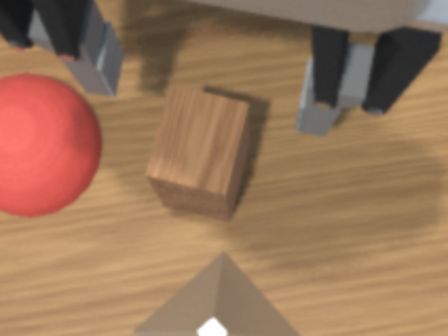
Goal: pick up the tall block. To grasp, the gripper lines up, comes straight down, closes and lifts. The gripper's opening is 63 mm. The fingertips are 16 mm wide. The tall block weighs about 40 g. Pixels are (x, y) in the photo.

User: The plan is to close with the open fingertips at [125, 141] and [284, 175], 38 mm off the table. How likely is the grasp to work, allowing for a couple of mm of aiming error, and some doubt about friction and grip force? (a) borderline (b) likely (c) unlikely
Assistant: b
